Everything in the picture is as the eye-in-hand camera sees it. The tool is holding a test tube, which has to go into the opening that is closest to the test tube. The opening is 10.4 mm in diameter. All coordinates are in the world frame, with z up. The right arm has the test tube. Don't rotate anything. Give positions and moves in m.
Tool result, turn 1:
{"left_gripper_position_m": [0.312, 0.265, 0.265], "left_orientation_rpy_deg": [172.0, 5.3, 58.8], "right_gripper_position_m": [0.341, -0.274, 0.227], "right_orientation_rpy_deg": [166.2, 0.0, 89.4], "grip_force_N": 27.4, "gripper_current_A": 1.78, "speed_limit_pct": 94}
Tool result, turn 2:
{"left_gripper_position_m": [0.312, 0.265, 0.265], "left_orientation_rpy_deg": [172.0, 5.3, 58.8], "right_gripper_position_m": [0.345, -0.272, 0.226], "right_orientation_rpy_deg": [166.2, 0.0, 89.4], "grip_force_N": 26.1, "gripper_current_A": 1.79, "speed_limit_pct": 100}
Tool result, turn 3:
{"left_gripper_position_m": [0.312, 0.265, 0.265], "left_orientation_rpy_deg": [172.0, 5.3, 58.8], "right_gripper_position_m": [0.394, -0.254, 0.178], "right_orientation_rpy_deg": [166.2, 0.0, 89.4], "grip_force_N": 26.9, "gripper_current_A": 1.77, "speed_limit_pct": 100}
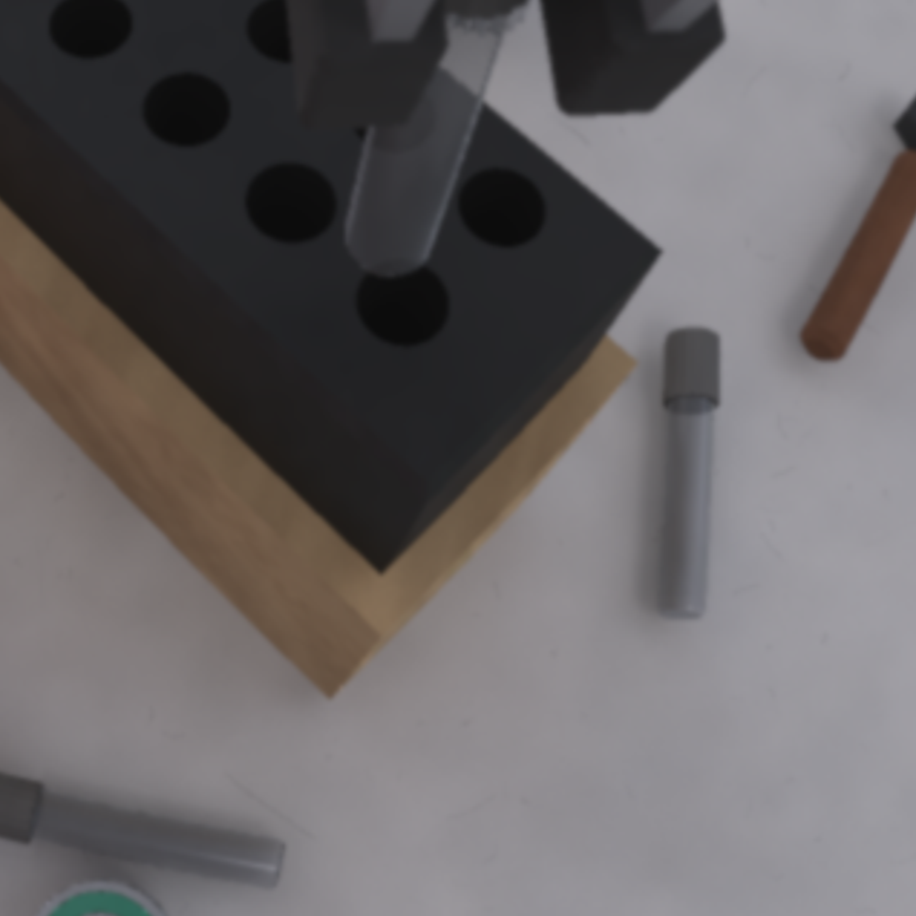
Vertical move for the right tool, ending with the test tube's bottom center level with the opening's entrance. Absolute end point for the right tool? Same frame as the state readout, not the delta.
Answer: [0.394, -0.254, 0.167]
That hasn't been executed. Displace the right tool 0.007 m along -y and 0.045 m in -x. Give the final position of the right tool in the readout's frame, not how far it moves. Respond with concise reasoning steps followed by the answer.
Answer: Now at [0.394, -0.254, 0.178]
Move by [-0.045, -0.007, 0.000]
x: 0.394 - 0.045 = 0.349
y: -0.254 - 0.007 = -0.261
z: 0.178 + 0.000 = 0.178
Answer: [0.349, -0.261, 0.178]
